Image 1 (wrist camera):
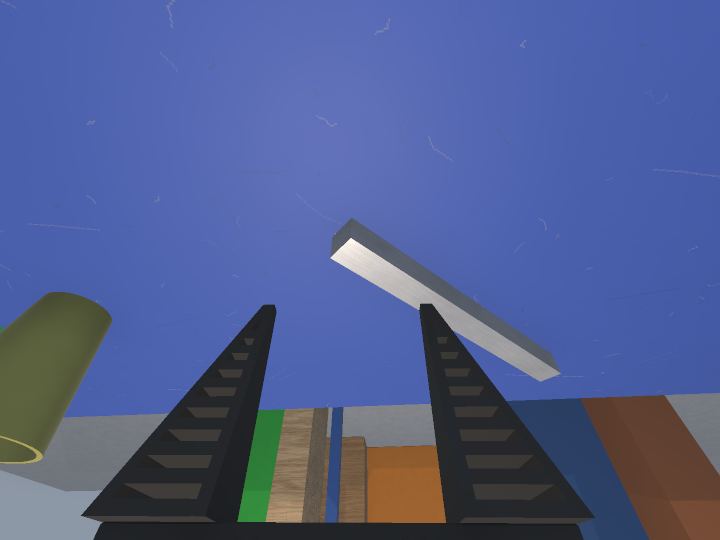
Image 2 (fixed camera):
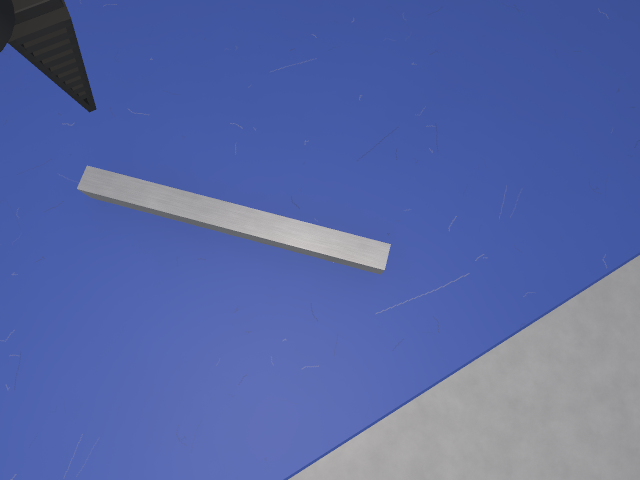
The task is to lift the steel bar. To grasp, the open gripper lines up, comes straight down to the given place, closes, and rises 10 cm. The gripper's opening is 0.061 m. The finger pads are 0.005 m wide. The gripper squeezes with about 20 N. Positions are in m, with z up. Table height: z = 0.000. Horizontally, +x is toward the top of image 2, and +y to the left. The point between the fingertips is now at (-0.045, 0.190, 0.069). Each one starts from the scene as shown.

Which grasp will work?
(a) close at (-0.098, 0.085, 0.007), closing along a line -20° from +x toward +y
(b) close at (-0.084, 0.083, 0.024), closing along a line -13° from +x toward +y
(a)

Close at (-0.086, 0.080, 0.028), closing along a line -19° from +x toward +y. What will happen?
The fingers miss it, and close on air.

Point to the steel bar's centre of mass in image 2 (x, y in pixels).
(233, 219)
